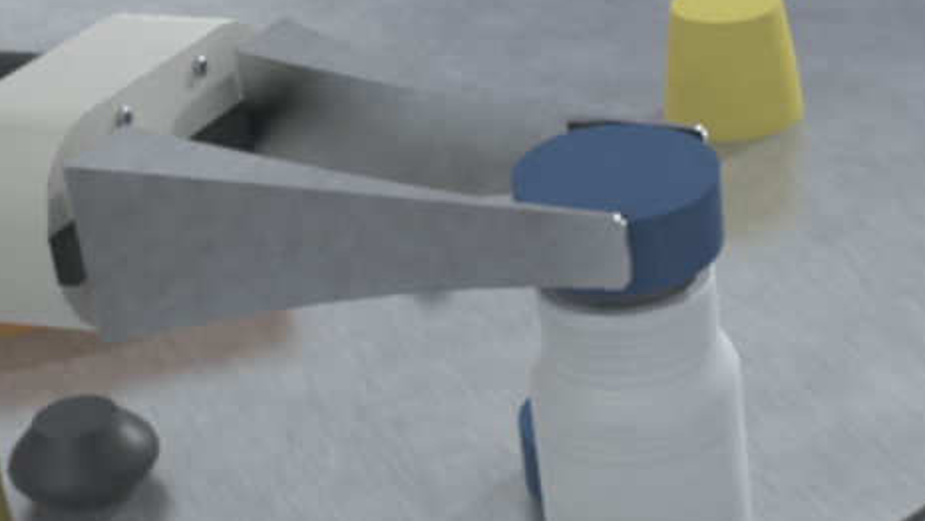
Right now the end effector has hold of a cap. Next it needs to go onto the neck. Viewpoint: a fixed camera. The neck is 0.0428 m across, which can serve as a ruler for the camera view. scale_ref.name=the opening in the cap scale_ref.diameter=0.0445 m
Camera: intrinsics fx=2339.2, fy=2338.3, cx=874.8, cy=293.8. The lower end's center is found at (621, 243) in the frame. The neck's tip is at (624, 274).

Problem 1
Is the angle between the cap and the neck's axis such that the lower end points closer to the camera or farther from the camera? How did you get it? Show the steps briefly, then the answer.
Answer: Lower end at (621, 243)
10 mm back along its center line: (618, 206)
If it were straight, that would be at (617, 205)
The difference has a component of 1.1 px closer to the camera
At about 1.84 px/mm, that's 1.1 / 1.84 = 0.6 mm
Its top leans asin(0.6 / 10) = 3° that way, so its lower end points farther from the camera
Final answer: farther

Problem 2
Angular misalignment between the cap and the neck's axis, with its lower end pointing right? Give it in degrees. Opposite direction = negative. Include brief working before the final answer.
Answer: Lower end at (621, 243)
10 mm back along its center line: (618, 206)
If it were straight, that would be at (617, 205)
The difference has a component of 0.8 px right
At about 4.31 px/mm, that's 0.8 / 4.31 = 0.2 mm
Its top leans asin(0.2 / 10) = 1° that way, so its lower end points left
Final answer: -1

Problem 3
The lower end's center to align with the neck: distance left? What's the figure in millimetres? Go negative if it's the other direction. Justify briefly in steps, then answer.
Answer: Lower end at (621, 243), neck at (624, 274)
Gap along the axis ≈ 8.1 mm
Pushed straight on, it lands at (624, 274)
Its miss has a component of 0.1 px left
Scale that way ≈ 4.25 px/mm
Offset = 0.1 / 4.25 = 0.0 mm
Final answer: 0.0
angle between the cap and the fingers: 94°
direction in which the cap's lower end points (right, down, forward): [0.01, 0.86, 0.52]
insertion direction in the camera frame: [0.04, 0.88, 0.47]
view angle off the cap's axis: 60°
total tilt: 3°
